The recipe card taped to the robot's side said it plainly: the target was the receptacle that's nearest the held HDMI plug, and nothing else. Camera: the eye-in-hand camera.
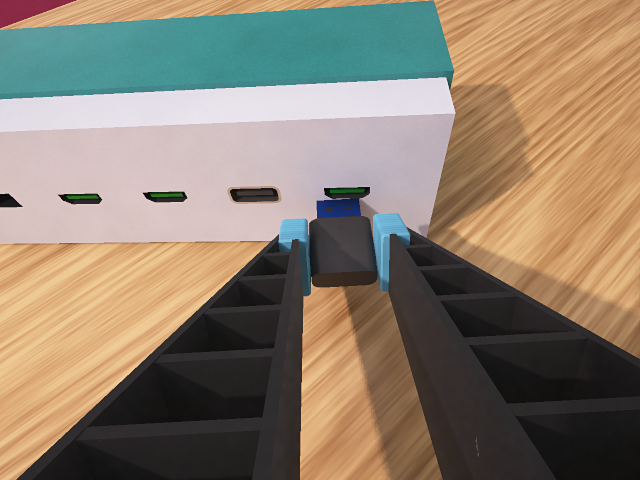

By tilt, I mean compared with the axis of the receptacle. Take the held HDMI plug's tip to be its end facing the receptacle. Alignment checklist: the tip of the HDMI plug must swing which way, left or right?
right
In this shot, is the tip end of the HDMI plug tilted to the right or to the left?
It's tilted to the left.
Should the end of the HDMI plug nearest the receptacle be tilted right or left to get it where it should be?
right
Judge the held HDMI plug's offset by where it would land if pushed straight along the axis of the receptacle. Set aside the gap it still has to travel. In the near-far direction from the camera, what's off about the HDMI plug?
It's too far from the camera.
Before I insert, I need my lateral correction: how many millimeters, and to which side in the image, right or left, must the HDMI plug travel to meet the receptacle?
3.1 mm, right
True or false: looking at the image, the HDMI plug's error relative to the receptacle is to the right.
False
